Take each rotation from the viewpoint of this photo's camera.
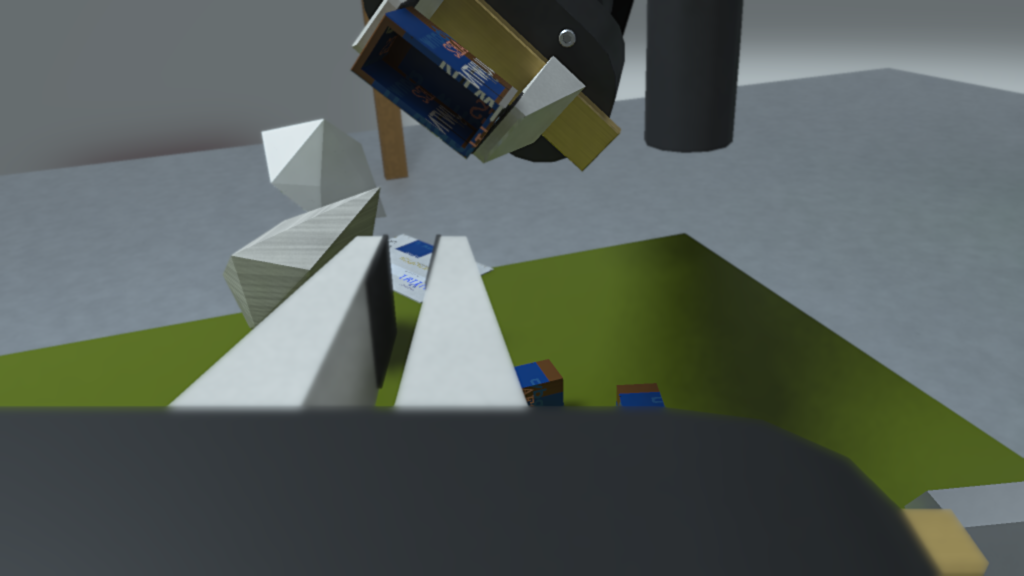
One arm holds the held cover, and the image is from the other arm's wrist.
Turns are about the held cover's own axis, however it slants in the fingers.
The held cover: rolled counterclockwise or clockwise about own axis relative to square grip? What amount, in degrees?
4 degrees counterclockwise
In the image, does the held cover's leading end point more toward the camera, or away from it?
Toward
